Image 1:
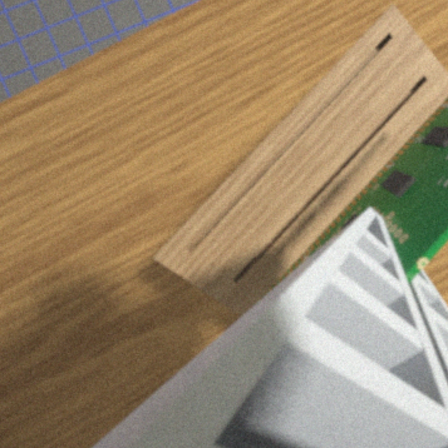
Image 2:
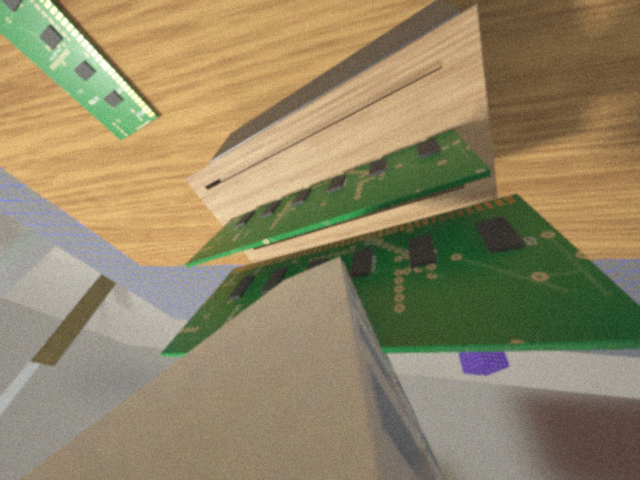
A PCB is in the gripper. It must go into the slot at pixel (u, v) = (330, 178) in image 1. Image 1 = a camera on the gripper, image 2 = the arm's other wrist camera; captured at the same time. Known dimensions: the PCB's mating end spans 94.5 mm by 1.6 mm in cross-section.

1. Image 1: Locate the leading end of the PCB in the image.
(336, 220)

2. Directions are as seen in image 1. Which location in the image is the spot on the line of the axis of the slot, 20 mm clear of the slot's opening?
(340, 189)

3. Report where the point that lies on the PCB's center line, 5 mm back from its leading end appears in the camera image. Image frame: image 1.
(340, 226)

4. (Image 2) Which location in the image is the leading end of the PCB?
(335, 243)

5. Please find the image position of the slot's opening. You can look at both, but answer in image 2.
(335, 224)

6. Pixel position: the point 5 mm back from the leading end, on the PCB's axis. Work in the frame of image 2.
(332, 252)

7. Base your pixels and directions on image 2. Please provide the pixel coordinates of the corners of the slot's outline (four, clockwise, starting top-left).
(254, 246), (456, 184), (457, 190), (257, 249)

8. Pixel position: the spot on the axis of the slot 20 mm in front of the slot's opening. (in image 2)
(325, 254)

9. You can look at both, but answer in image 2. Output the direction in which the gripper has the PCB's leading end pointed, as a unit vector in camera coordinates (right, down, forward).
[0.26, -0.55, 0.79]

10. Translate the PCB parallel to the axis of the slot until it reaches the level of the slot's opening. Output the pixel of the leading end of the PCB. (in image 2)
(345, 210)

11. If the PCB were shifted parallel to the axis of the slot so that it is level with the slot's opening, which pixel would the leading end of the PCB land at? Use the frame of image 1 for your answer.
(327, 202)

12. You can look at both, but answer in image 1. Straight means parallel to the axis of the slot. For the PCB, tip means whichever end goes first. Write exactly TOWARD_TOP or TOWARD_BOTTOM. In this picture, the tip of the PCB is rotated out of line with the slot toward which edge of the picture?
TOWARD_TOP

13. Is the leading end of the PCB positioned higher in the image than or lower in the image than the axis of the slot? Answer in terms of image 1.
Lower

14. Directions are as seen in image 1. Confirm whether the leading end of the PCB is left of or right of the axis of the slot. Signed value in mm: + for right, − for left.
-1

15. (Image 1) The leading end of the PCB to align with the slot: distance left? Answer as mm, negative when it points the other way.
-1

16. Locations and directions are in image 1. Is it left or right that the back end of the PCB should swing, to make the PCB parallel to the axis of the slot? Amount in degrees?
Left, 2°
